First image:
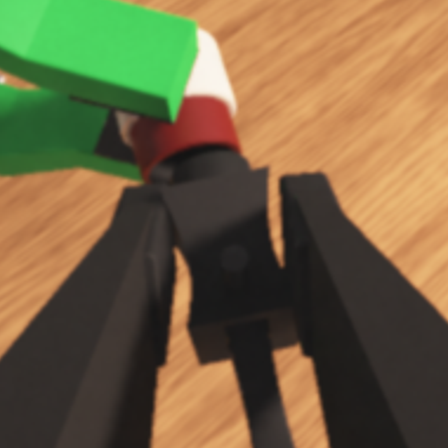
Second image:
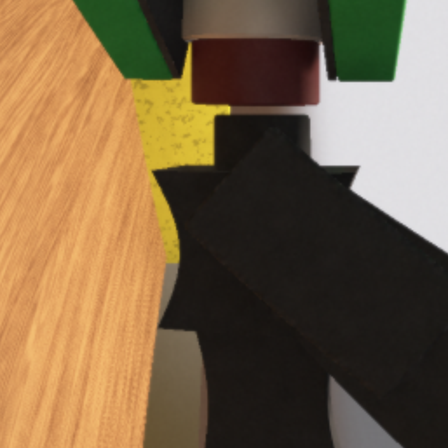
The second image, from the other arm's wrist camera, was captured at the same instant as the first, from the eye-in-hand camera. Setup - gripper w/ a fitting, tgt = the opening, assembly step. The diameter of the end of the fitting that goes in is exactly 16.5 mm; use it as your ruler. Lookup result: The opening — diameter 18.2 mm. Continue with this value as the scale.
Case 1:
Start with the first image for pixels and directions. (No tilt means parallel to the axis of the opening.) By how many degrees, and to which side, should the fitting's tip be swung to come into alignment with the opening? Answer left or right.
4 degrees, left
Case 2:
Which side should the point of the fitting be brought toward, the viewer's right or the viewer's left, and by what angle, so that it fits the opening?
The viewer's left, 4°
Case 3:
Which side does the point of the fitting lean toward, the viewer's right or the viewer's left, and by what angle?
The viewer's right, 4°
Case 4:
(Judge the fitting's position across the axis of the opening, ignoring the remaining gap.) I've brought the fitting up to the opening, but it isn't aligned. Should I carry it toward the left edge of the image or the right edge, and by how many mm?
The left edge, 3.1 mm
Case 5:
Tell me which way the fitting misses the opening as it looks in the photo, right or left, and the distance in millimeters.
Right, 3.1 millimeters
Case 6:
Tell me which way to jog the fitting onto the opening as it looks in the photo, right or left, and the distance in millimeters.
Left, 3.1 millimeters
